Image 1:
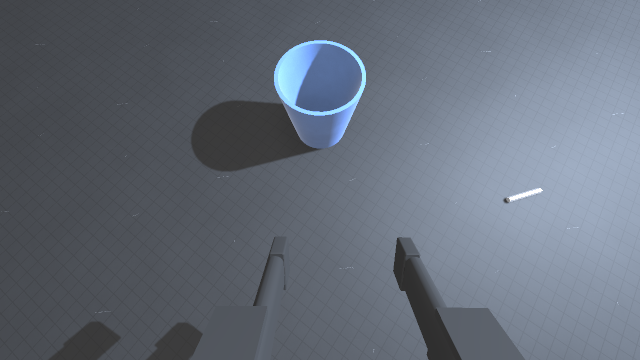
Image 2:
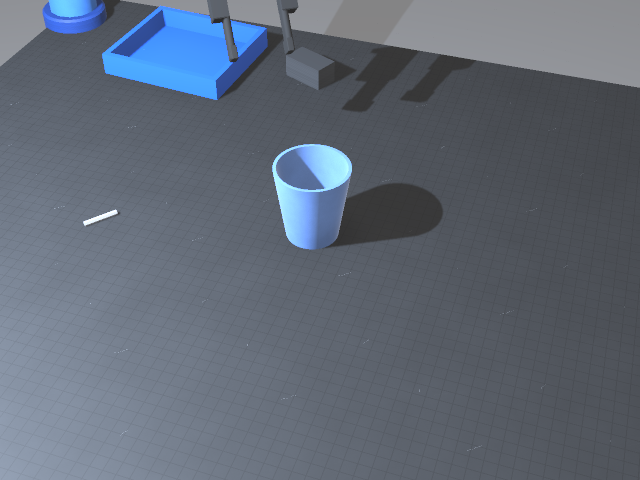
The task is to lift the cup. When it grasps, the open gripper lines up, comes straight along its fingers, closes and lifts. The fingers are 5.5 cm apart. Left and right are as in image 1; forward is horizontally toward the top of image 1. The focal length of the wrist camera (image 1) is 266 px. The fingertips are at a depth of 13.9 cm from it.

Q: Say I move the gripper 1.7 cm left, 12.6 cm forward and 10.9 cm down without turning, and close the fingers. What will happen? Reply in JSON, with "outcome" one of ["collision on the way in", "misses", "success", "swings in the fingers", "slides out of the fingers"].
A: {"outcome": "collision on the way in"}

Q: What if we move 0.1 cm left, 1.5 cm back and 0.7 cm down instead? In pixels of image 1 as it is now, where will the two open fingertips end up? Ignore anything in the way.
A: (287, 284) and (391, 285)

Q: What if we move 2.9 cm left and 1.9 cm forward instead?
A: (237, 218) and (338, 218)

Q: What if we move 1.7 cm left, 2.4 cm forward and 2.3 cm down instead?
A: (268, 216) and (355, 217)

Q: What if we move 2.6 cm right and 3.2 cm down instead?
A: (336, 257) and (423, 258)

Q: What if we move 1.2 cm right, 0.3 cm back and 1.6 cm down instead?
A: (313, 261) and (409, 262)

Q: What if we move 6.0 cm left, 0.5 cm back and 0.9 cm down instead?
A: (182, 264) and (282, 264)

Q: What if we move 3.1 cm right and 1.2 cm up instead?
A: (351, 252) and (466, 253)
